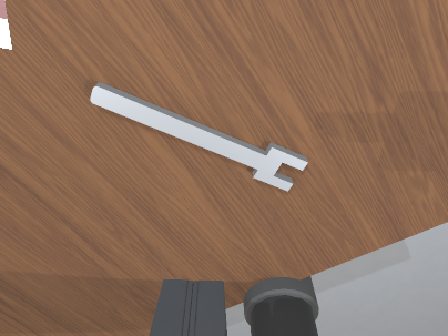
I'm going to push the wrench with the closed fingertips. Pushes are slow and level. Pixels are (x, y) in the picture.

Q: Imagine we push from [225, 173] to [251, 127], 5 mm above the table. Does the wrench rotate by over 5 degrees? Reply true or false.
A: true
